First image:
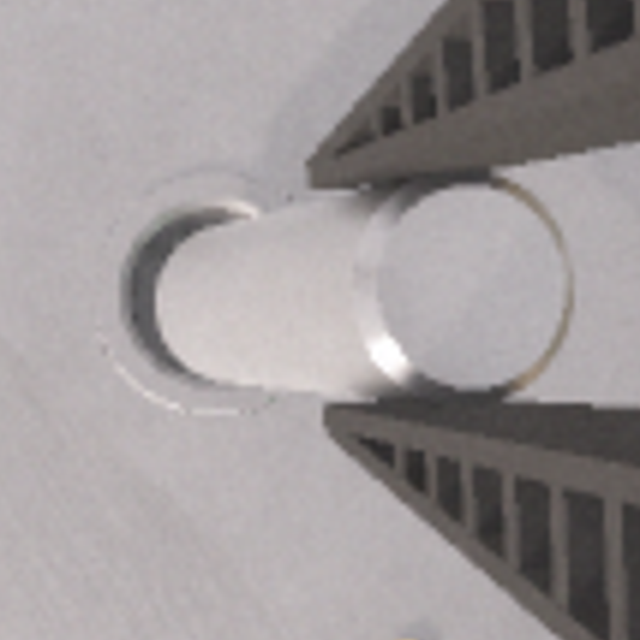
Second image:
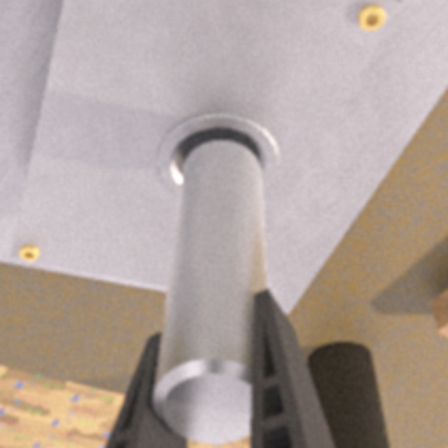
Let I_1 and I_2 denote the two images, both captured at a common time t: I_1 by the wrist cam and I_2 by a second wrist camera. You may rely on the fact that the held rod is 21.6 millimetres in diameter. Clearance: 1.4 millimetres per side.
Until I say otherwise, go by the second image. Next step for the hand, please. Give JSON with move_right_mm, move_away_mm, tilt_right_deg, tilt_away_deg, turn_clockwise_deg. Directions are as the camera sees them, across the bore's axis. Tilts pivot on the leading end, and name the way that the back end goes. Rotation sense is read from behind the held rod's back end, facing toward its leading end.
{"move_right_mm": -1.0, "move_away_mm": 2.6, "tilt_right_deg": 3, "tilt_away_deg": 14, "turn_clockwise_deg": 0}
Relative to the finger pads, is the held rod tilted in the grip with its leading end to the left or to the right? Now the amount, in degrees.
0 degrees
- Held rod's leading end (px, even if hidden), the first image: (230,303)
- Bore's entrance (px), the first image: (215,293)
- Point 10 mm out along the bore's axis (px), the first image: (215,287)
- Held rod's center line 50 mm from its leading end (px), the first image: (347,295)
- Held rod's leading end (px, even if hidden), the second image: (221,173)
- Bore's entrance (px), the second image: (217,163)
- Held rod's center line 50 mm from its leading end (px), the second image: (217,286)
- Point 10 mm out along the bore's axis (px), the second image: (219,188)
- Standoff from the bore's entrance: 7 mm
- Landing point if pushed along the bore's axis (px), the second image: (221,156)
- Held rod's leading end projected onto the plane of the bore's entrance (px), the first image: (230,306)
